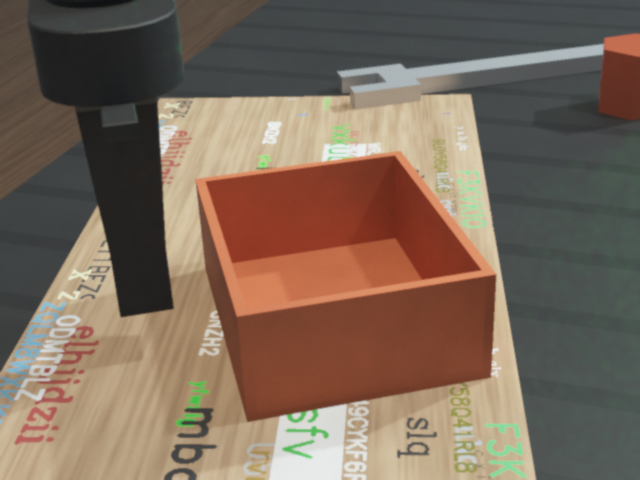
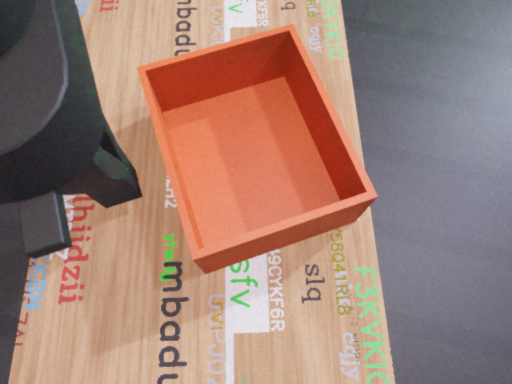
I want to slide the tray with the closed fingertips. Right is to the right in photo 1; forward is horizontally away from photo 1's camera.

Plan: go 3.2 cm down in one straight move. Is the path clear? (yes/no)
no
